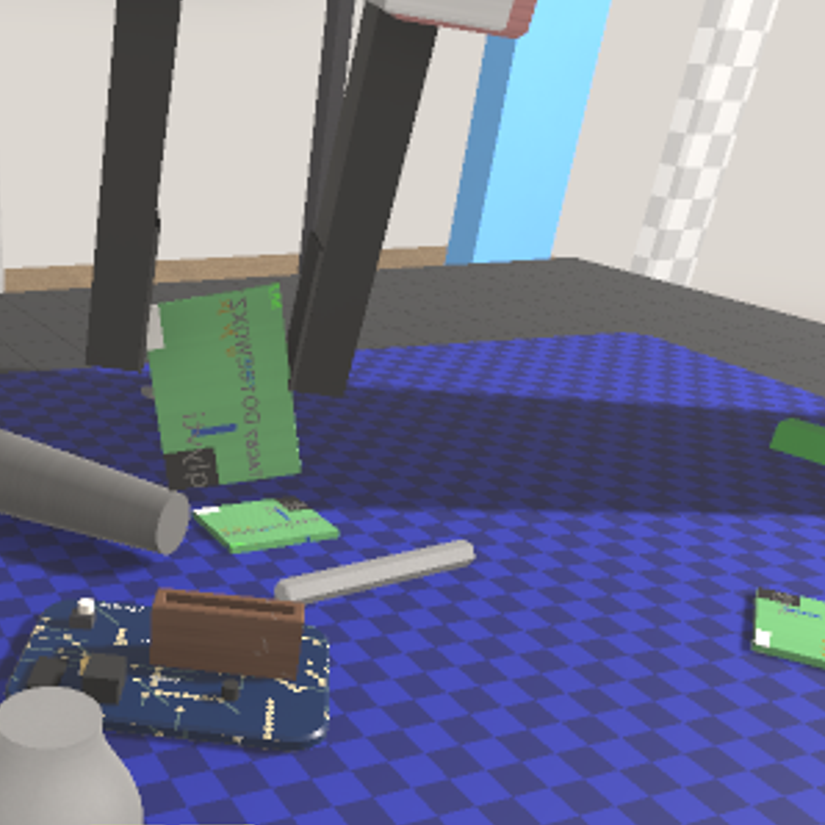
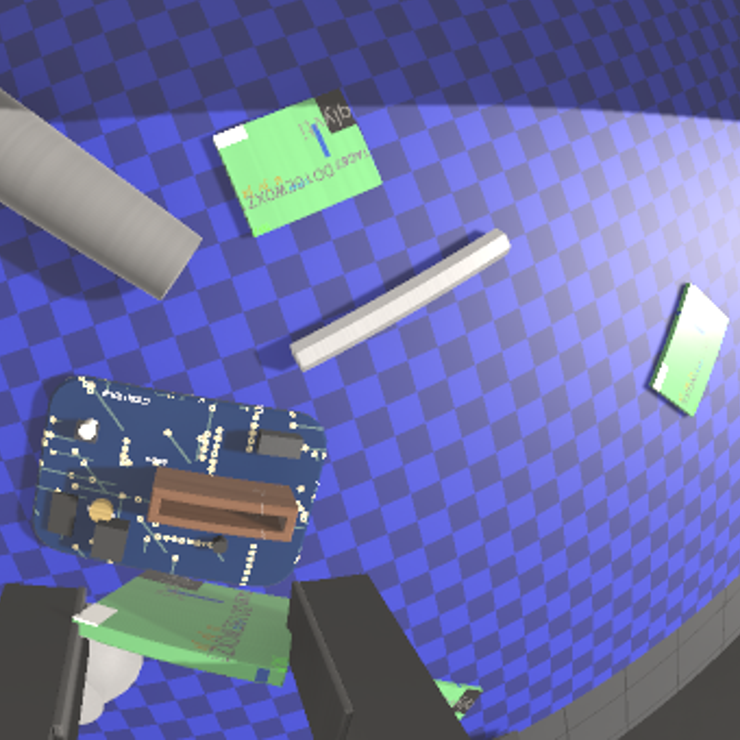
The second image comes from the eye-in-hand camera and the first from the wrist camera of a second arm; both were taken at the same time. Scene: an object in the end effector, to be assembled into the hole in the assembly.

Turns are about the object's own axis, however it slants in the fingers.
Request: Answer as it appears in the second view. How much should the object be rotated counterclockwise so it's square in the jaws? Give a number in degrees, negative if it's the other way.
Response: +12
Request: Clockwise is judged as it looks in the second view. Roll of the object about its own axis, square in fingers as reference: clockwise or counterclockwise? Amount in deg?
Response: 12° clockwise
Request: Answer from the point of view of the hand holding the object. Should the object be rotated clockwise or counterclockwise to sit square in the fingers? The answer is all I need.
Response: Counterclockwise
